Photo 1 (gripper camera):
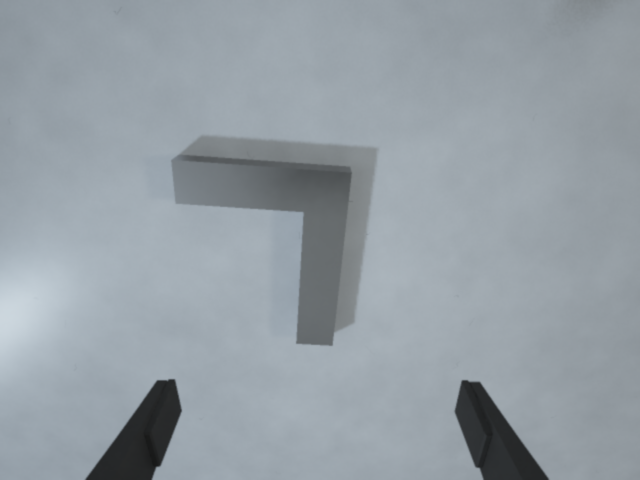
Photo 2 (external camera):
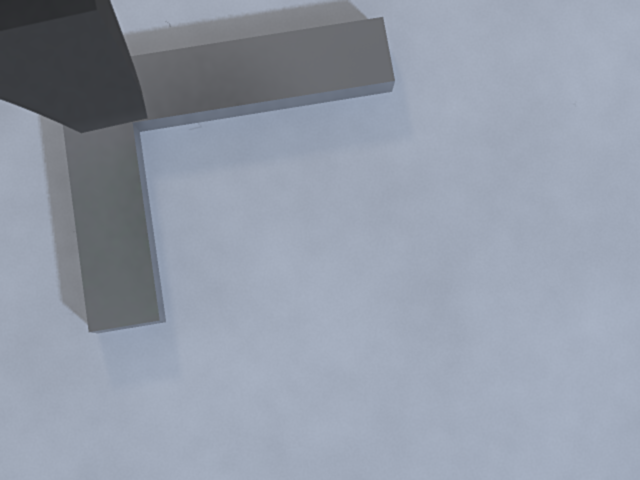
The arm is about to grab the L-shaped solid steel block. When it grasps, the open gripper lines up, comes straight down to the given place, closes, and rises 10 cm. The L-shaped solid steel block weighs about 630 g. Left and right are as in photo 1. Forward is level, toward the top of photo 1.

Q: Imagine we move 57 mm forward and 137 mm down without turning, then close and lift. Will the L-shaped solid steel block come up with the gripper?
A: No.
